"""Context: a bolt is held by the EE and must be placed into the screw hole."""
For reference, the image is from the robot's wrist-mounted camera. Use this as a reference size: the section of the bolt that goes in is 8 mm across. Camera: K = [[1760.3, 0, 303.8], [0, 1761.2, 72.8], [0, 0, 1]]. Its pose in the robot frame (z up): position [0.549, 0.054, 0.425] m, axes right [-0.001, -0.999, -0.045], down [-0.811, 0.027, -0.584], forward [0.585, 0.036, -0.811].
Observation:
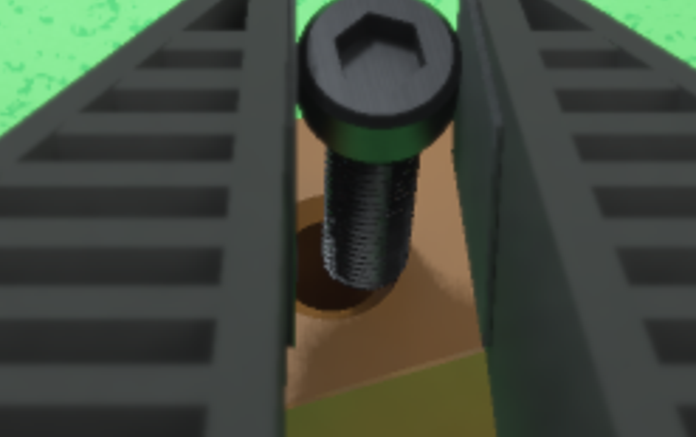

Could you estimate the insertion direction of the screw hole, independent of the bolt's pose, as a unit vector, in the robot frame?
[0.00, 0.00, -1.00]

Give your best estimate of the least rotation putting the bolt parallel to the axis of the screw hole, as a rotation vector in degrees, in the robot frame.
[-3, 5, 0]

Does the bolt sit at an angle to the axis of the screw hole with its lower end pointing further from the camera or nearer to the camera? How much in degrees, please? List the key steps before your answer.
Lower end at x=365, y=252
30 mm back along its center line: x=377, y=82
If it were straight, that would be at x=359, y=56
The difference has a component of 26.1 px nearer to the camera
At about 10.62 px/mm, that's 26.1 / 10.62 = 2.5 mm
Its top leans asin(2.5 / 30) = 5° that way, so its lower end points further from the camera
So: further, 5 deg

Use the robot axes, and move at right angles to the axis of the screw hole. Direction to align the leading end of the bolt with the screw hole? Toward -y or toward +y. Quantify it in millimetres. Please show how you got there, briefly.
Move to the right ≈ -3.1 mm, along [0.03, -1.00, 0.00]
Move further from the camera ≈ 0.1 mm, along [1.00, 0.03, 0.00]
y: -3.1 × -1.0 + 0.1 × 0.03 = 3.1 mm
So: +y, 3.1 mm

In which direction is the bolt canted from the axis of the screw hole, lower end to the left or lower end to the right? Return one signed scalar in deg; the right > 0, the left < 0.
-2

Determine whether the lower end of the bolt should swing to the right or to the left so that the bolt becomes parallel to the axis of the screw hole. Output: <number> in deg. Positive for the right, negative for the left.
2

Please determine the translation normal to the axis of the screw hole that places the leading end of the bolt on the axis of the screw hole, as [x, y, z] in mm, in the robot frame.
[0.0, 3.1, 0.0]

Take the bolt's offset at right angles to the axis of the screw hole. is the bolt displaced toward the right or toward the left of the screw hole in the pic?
toward the right

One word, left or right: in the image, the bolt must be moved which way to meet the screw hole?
left
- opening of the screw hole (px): x=331, y=255
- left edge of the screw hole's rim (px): x=278, y=258
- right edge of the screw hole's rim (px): x=383, y=253
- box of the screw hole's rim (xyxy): [279, 210, 383, 302]
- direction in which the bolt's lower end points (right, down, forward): [0.00, 0.52, 0.86]
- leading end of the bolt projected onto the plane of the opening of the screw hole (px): x=365, y=254
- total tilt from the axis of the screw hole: 5 deg
